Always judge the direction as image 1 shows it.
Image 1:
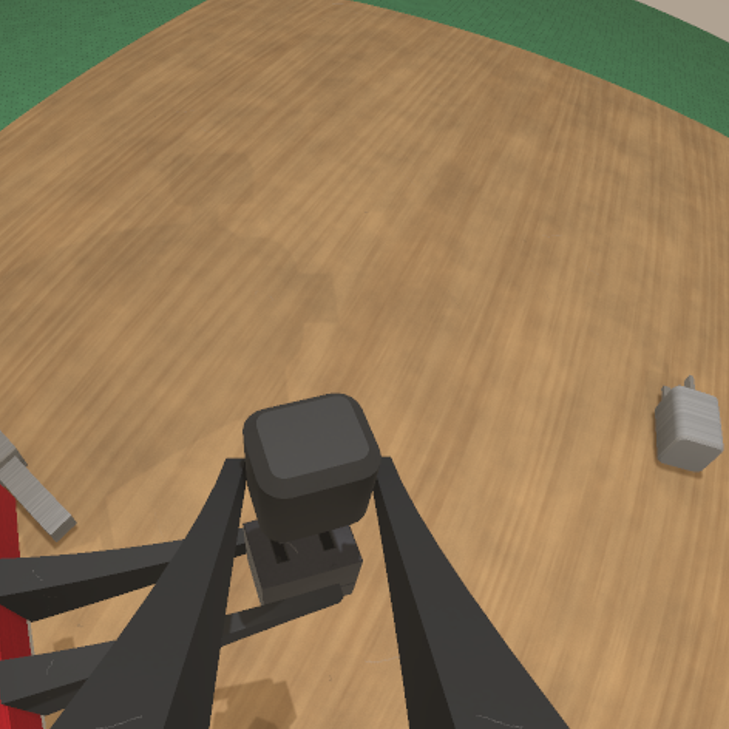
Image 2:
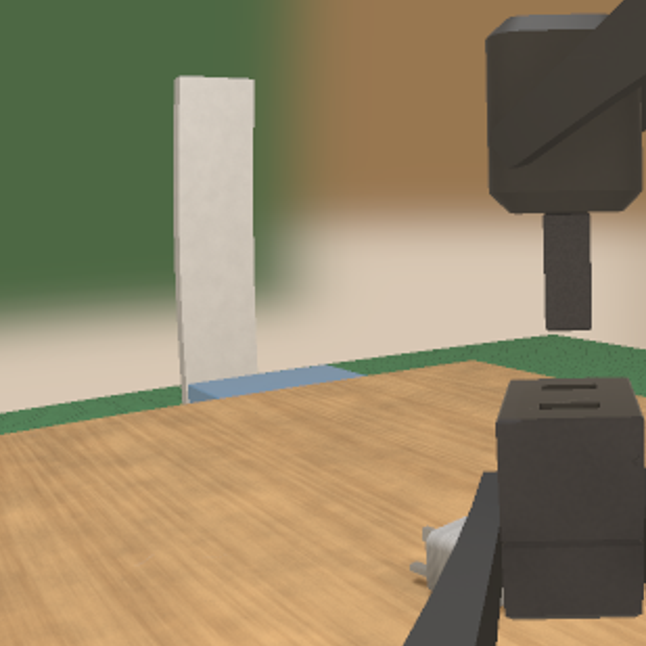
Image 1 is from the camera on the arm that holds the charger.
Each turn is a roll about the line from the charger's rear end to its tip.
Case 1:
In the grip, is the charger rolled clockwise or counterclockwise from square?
counterclockwise
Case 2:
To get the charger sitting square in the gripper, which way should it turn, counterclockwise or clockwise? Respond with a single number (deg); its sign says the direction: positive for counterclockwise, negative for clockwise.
-17
